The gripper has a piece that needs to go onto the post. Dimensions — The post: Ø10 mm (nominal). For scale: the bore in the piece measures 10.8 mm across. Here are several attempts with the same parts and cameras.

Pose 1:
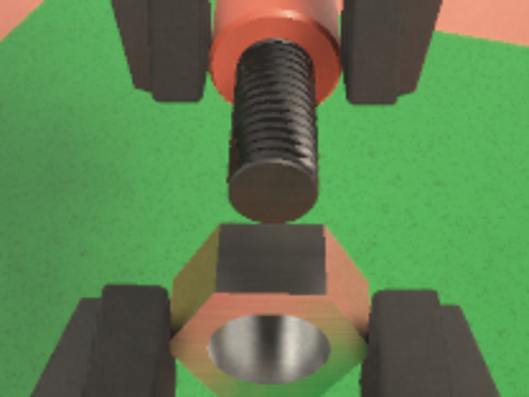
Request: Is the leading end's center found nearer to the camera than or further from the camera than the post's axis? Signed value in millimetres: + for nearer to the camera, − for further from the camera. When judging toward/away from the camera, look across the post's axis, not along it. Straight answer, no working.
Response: 0.0

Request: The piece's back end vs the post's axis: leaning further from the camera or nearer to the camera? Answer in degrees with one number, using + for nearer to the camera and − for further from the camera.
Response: 0

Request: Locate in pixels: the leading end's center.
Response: [270, 279]

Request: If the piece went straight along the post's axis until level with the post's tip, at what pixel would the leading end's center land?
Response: [272, 194]

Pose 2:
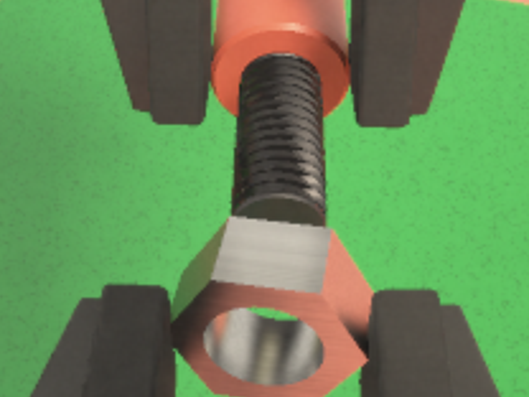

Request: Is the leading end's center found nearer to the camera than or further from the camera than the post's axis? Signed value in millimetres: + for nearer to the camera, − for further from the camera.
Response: -0.1

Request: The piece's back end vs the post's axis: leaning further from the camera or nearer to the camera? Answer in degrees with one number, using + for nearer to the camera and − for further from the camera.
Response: 8

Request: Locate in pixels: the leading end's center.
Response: [278, 281]

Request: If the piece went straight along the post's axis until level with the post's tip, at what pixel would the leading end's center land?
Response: [279, 228]

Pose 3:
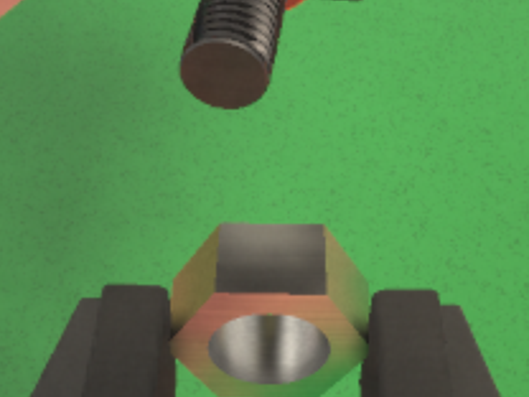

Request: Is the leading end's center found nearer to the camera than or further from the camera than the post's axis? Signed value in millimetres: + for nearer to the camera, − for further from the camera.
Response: -7.5

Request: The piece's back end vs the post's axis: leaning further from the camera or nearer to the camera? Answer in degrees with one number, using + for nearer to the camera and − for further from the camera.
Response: 4

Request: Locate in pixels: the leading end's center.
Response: [270, 279]

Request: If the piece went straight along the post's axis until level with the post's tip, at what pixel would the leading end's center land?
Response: [294, 145]

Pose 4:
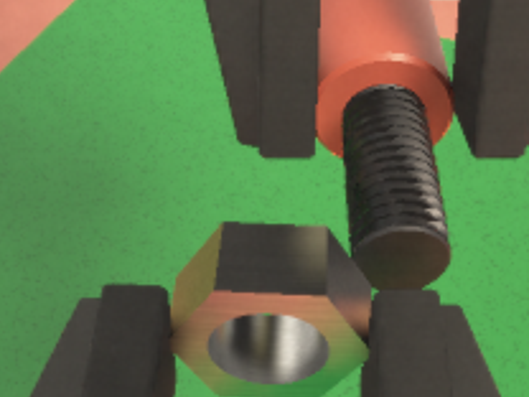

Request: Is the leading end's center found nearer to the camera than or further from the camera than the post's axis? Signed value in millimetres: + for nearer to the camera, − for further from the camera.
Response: -0.2

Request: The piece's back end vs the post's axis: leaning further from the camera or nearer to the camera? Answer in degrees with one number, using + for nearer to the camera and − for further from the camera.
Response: 0

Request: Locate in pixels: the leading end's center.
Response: [273, 279]

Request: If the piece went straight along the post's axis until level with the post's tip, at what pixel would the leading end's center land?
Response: [273, 272]

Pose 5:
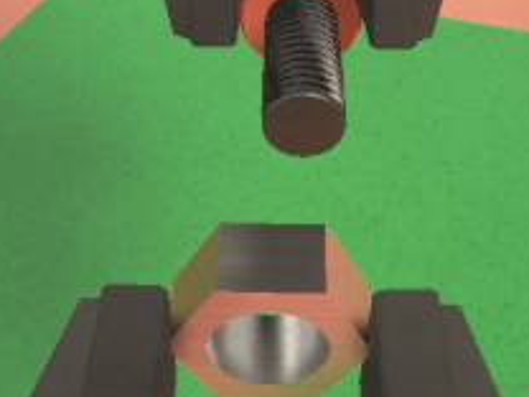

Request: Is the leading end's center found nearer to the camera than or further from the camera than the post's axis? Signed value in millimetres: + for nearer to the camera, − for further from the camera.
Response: -0.3

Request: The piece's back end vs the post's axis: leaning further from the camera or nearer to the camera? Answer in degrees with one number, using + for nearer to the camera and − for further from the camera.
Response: 1

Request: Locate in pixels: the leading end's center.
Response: [271, 279]

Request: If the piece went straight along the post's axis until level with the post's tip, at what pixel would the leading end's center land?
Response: [274, 129]
